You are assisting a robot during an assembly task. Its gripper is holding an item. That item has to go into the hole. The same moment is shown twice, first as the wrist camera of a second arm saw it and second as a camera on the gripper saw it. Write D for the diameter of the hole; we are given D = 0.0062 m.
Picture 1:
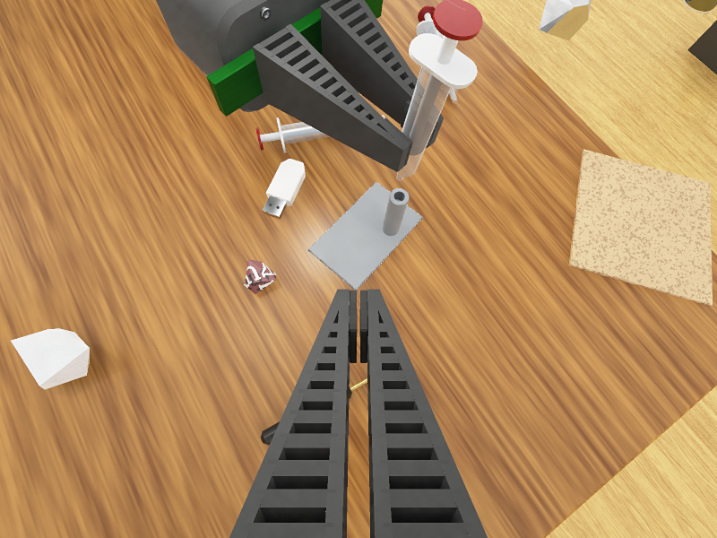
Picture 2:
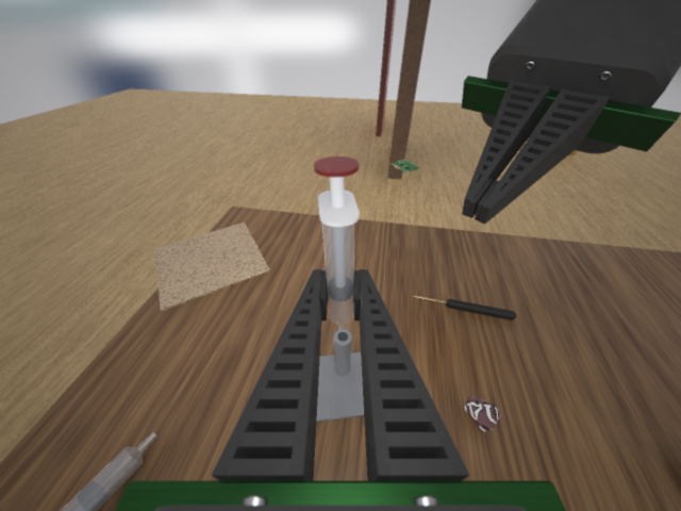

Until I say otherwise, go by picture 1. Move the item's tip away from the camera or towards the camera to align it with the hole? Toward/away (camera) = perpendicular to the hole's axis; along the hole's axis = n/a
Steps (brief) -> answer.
Picture 1: tip at (399, 178), hole at (399, 196)
Picture 2: tip at (341, 328), hole at (342, 336)
Let g be the gap along the axis, d the offset away from picture 1's camera, and s the offset to the right in picture 1
s ≈ -2.4 mm
In picture 1 it looks 8.8 mm out along the axis: 0.52 g + 0.85 d + 0.01 s = 8.8
In picture 2 it looks 4.1 mm out along the axis: 0.51 g - 0.46 d + 0.72 s = 4.1
Solving: g = 13.4 mm, d = 2.2 mm
=> towards

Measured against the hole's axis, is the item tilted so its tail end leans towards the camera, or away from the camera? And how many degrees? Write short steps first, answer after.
Tip at (399, 178)
50 mm back along its center line: (424, 111)
If it were straight, that would be at (417, 108)
The difference has a component of 0.8 px towards the camera
At about 1.98 px/mm, that's 0.8 / 1.98 = 0.4 mm
Its tail end leans asin(0.4 / 50) = 0° that way
=> 0°

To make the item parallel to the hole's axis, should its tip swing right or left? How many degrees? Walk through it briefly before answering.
Tip at (399, 178)
50 mm back along its center line: (424, 111)
If it were straight, that would be at (417, 108)
The difference has a component of 7.2 px right
At about 2.5 px/mm, that's 7.2 / 2.5 = 2.9 mm
Its tail end leans asin(2.9 / 50) = 3° that way, so its tip points left
=> 3° right
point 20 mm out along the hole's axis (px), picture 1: (405, 176)
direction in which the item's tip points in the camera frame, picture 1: [-0.10, 0.31, 0.94]
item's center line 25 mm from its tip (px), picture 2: (340, 297)
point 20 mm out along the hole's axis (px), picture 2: (343, 316)
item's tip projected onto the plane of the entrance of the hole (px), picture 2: (341, 341)
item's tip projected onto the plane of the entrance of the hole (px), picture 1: (396, 192)
